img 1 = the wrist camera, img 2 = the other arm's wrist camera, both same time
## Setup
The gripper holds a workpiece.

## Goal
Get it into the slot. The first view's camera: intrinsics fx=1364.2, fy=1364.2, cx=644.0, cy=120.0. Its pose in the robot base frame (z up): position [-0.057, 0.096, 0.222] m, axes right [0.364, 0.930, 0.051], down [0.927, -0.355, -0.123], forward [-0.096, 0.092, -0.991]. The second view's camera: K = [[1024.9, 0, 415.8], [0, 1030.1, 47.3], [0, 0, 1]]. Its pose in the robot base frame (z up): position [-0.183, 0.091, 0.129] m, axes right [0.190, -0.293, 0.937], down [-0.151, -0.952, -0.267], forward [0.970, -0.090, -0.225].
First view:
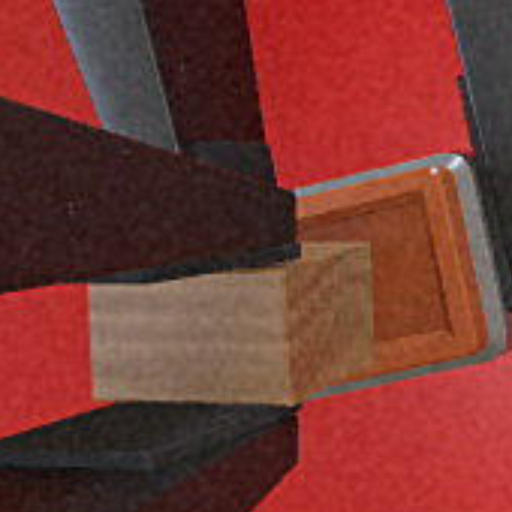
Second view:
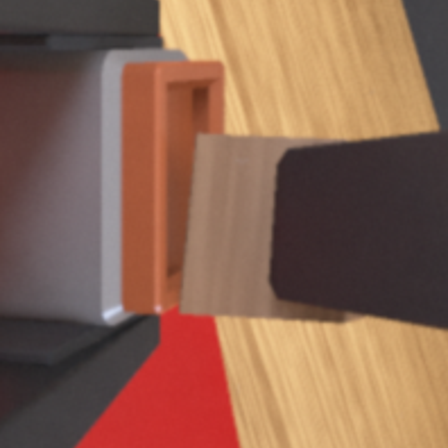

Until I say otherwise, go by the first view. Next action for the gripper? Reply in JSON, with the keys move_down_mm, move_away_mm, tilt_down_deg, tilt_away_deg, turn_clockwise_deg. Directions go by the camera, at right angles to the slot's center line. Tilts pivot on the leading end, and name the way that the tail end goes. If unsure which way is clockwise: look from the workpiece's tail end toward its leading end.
{"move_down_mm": -0.3, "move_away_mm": -5.6, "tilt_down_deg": -3, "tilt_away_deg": -2, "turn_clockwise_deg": -12}
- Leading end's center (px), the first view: (284,301)
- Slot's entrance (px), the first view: (334,286)
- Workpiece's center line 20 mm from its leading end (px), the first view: (186,337)
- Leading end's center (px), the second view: (203,224)
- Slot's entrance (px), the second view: (195,178)
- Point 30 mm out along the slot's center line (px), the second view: (432,184)
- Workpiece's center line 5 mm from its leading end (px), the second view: (242,226)
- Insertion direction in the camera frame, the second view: [-0.98, 0.00, 0.19]
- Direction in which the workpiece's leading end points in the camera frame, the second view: [-0.99, -0.03, 0.13]
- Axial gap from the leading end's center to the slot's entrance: 1 mm
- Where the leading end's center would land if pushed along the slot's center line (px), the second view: (196,223)
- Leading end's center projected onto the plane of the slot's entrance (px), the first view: (289,300)
